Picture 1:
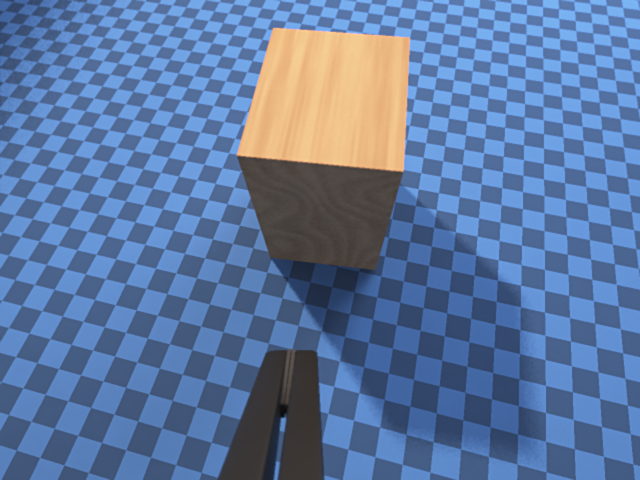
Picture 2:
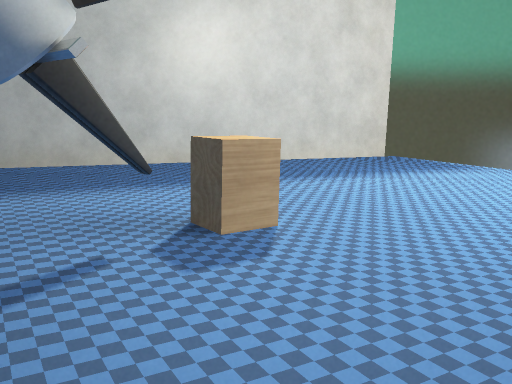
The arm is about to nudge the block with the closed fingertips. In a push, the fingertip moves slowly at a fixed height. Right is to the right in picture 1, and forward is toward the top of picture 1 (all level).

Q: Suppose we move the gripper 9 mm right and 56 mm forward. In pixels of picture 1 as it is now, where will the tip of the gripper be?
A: (324, 189)

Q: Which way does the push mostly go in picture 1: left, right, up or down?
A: up

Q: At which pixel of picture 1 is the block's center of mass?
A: (330, 163)

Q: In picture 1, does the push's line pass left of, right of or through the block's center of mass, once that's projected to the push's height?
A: Through it

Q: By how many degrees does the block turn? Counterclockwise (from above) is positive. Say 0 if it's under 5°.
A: 0

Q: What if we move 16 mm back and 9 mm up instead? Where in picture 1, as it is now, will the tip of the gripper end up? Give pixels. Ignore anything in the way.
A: (286, 412)

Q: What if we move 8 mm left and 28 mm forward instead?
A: (270, 264)

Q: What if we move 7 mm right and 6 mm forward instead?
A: (315, 334)
